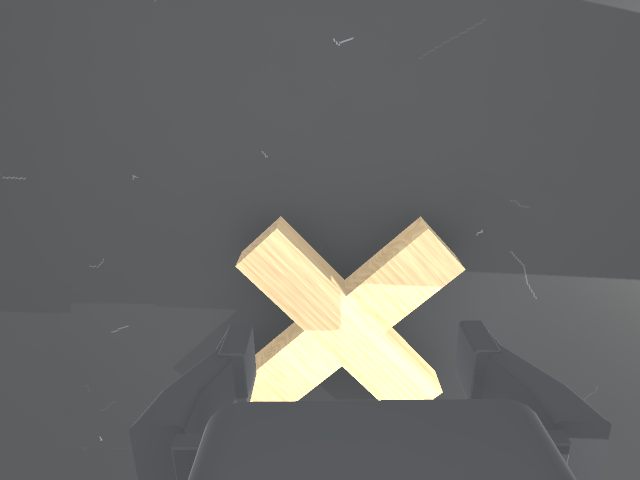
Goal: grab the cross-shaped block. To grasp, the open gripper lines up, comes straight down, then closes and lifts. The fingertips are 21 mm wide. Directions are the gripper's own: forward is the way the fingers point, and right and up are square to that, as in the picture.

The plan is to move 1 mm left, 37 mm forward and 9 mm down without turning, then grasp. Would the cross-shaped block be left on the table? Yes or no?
No

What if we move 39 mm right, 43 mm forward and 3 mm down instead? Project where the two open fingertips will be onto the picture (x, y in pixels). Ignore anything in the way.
(348, 306) and (515, 303)

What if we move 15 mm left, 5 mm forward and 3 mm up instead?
(218, 336) and (415, 333)

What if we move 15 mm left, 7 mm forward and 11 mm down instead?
(222, 363) and (413, 361)

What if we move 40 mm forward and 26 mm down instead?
(269, 351) and (431, 348)
